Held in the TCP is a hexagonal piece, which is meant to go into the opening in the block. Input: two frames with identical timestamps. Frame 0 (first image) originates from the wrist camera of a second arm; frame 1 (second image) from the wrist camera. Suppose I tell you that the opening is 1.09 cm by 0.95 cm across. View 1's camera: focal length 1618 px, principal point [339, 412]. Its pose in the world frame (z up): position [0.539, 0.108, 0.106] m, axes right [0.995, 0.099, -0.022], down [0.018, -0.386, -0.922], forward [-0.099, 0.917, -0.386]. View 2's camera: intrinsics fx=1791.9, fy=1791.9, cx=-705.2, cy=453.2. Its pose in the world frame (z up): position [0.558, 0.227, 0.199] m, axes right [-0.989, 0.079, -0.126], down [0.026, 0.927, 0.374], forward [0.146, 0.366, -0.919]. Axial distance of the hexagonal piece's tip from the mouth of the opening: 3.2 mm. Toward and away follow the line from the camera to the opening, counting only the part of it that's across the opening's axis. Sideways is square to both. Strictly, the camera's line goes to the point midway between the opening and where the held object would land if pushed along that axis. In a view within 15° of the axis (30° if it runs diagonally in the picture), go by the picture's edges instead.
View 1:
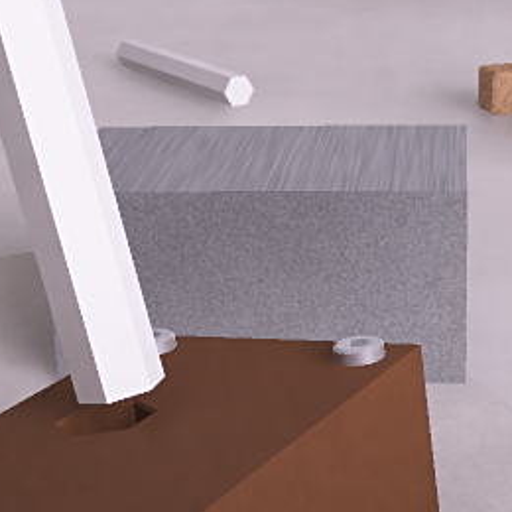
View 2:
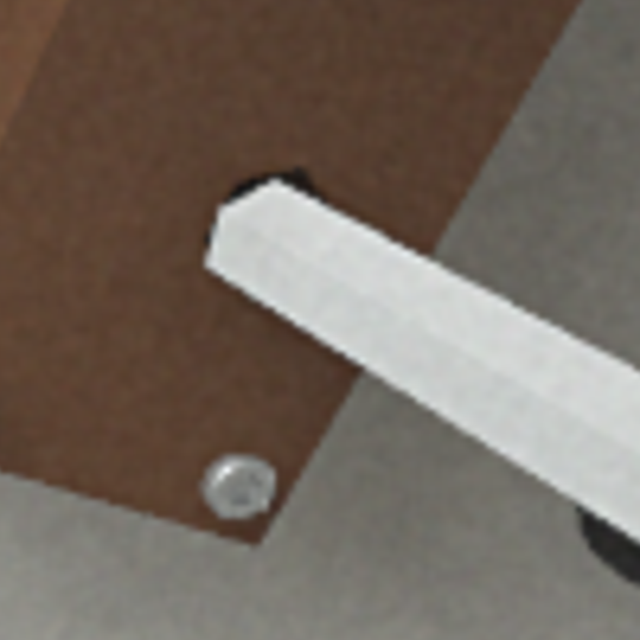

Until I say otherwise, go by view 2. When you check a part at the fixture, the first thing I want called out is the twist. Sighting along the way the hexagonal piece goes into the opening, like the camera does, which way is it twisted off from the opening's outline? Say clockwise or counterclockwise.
counterclockwise
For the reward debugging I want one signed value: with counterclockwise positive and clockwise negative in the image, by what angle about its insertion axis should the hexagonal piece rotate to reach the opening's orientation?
-17°
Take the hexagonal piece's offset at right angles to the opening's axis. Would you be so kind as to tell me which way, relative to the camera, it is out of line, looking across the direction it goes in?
Toward the camera
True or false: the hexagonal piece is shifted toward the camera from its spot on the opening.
True
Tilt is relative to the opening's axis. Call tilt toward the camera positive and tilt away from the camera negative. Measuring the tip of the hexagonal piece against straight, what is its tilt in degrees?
+7°
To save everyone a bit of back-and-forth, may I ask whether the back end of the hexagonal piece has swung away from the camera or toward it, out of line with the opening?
Away
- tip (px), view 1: [122, 389]
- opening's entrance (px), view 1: [105, 417]
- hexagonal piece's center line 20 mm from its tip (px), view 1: [72, 216]
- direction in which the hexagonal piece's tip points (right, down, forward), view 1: [0.23, 0.94, 0.26]
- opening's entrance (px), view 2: [272, 228]
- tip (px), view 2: [261, 236]
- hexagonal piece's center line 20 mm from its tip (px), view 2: [413, 325]
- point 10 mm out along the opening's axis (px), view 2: [330, 263]
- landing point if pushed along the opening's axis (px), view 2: [243, 225]
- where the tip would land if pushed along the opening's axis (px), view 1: [126, 416]
